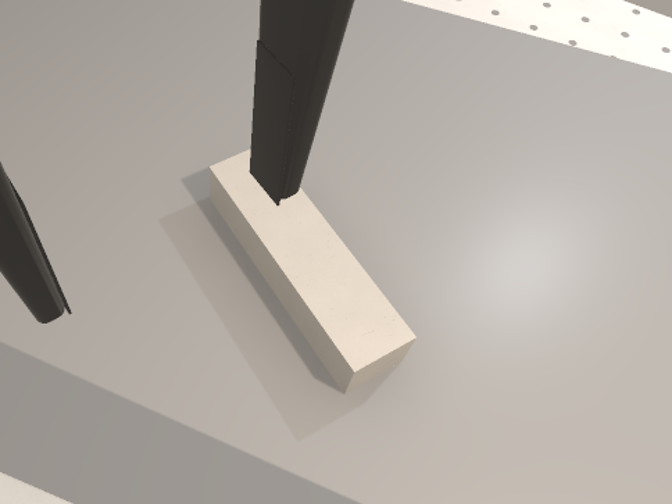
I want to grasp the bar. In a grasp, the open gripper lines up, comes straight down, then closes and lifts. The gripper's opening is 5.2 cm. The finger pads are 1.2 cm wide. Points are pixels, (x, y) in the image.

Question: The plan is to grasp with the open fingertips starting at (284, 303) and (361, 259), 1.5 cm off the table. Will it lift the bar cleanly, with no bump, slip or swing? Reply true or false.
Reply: true
